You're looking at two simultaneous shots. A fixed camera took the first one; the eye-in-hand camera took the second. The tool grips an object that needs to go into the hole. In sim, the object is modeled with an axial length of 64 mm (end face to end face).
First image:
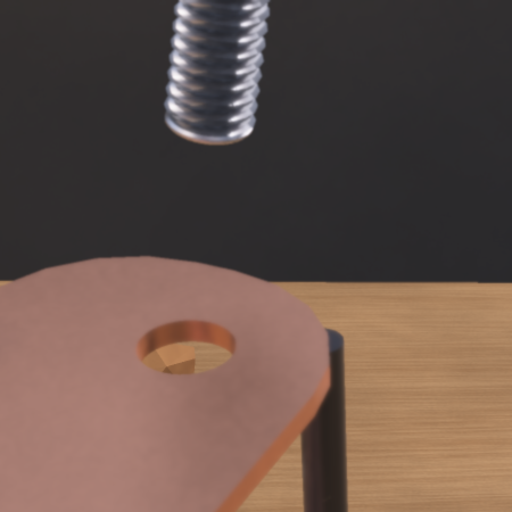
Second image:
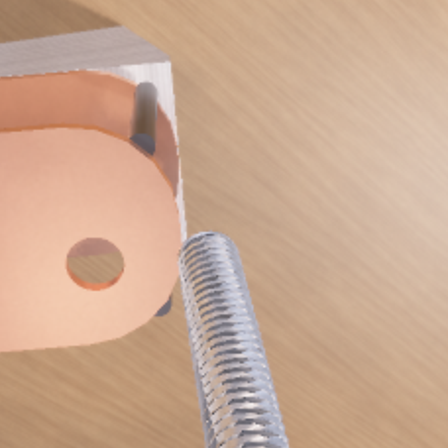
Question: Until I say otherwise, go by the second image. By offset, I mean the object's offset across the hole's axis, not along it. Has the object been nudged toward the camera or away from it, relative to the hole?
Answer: Toward it
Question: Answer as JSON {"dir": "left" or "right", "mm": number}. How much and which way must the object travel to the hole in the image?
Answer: {"dir": "left", "mm": 19}
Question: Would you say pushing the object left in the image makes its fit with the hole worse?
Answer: No
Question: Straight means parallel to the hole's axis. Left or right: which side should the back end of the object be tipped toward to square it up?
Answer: Left
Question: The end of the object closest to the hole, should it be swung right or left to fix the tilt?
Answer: It should be swung right.
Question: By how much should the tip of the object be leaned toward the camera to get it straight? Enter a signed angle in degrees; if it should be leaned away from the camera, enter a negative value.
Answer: -8°
